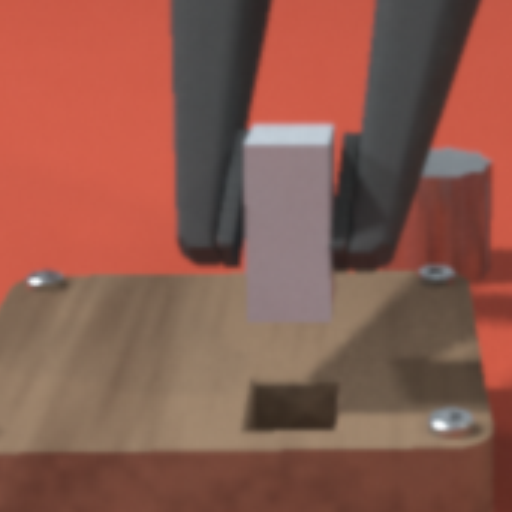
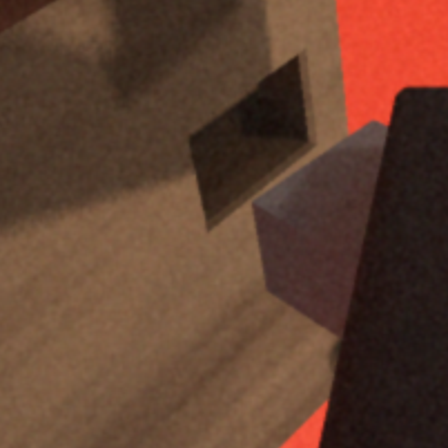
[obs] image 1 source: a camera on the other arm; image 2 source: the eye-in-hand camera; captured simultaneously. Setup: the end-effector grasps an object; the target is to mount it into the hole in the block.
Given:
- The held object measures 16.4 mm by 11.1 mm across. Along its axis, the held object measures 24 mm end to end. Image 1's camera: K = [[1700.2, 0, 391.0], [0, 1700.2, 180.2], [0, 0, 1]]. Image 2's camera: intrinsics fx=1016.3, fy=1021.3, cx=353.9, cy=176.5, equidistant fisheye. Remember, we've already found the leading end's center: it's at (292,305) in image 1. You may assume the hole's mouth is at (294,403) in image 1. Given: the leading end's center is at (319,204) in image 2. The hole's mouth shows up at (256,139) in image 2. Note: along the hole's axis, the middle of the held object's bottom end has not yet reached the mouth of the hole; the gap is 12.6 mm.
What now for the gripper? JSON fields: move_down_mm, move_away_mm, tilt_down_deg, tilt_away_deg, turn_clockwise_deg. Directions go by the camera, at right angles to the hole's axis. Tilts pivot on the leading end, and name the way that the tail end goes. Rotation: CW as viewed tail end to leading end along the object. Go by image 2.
{"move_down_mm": -3.4, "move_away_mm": 2.9, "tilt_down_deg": -4, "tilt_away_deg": 4, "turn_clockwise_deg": -1}
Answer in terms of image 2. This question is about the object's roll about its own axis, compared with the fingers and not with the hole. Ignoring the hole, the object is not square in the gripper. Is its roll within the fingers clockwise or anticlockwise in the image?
Anticlockwise
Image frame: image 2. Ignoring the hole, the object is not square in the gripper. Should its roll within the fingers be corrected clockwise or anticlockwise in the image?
Clockwise
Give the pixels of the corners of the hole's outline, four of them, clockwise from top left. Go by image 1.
(254,379), (338,378), (336,428), (246,429)
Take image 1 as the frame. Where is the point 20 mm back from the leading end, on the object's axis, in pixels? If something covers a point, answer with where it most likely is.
(290,162)
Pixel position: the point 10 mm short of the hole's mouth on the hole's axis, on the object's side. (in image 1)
(292,334)
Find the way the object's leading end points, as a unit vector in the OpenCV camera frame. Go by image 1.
[0.00, 0.98, 0.19]
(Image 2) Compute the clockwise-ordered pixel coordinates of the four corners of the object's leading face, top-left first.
(250,201), (372,118), (379,206), (266,290)
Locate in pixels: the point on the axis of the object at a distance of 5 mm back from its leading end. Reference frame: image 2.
(357,224)
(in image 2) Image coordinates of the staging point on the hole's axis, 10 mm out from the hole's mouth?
(328,170)
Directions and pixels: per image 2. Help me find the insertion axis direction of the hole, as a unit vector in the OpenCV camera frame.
[-0.78, -0.34, 0.52]
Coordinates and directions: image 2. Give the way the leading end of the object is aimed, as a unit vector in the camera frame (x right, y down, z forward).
[-0.73, -0.38, 0.57]
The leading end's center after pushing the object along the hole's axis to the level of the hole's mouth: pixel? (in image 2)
(228,161)
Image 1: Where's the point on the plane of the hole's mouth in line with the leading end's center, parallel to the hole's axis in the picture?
(294,390)
